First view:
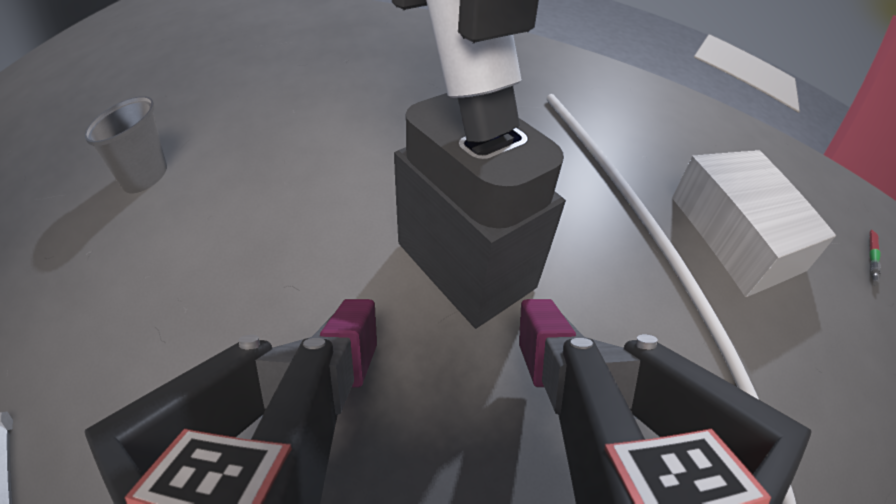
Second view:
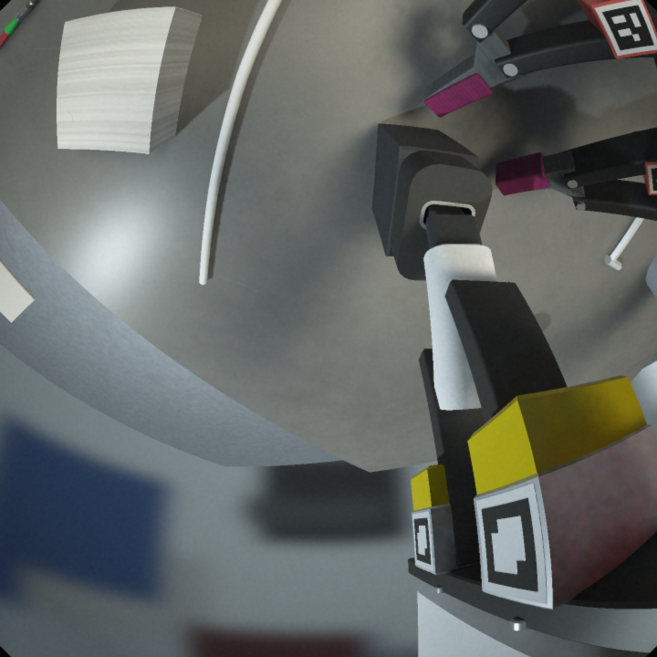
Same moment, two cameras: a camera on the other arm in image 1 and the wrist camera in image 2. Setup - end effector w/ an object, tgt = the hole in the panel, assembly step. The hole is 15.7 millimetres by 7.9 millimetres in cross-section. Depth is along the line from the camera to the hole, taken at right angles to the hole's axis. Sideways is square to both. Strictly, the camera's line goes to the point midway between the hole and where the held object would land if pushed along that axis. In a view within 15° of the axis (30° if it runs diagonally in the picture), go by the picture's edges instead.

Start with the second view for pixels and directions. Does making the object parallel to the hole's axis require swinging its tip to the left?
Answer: yes

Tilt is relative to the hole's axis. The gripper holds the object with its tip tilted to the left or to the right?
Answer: The tip is tilted to the right.

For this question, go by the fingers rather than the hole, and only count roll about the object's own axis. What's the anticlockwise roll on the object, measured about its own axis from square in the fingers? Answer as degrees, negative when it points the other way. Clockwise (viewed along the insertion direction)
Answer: 9

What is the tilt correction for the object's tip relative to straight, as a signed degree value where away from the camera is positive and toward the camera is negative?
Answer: +19°

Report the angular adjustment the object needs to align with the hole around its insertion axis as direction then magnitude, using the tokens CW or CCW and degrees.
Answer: CW 9
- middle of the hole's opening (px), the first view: [493, 140]
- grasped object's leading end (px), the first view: [493, 133]
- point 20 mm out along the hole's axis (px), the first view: [503, 69]
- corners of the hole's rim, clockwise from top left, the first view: [459, 142], [505, 124], [526, 138], [480, 158]
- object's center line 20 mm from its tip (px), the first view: [478, 54]
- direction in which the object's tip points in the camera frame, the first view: [0.21, 0.87, 0.46]
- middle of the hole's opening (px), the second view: [448, 217]
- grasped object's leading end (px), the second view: [450, 221]
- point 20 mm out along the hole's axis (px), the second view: [473, 256]
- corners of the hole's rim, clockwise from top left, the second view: [426, 203], [473, 208], [467, 229], [421, 226]
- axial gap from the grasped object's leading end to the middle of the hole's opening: 2.1 mm
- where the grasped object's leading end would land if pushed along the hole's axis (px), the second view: [448, 217]
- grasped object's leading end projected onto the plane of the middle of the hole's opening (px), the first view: [492, 139]
